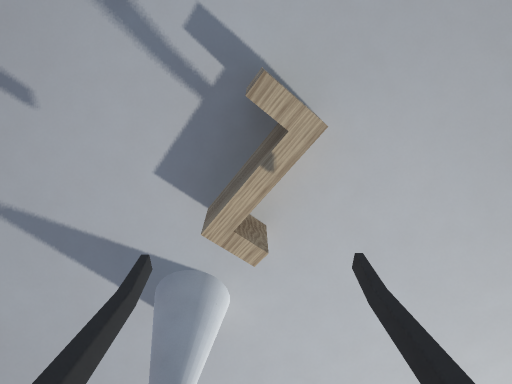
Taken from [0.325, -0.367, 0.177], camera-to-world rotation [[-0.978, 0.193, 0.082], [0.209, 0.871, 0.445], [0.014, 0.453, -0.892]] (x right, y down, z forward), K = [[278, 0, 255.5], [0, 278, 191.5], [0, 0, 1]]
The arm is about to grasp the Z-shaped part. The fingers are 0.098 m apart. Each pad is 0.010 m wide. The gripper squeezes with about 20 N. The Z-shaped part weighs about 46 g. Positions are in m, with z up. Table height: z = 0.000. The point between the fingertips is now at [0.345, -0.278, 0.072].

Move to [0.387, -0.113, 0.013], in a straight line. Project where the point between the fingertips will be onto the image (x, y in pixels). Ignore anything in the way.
[245, 358]

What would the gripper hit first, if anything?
The plastic cone
